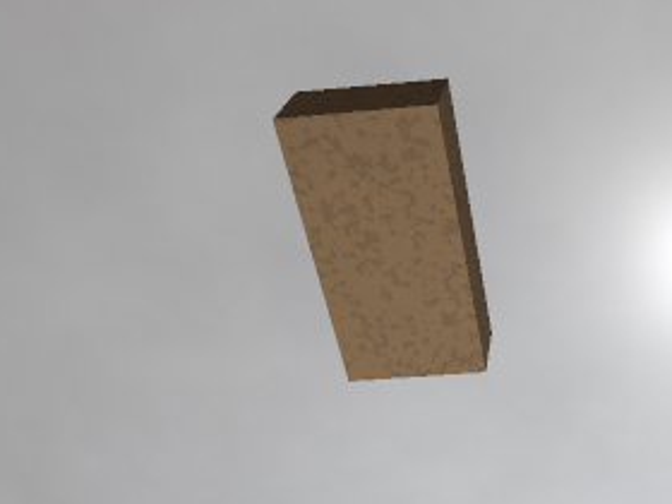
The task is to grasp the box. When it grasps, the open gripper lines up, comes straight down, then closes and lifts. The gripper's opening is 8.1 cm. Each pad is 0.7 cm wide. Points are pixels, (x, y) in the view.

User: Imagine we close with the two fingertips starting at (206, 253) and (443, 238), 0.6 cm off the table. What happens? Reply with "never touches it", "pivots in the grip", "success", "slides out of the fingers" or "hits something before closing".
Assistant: hits something before closing
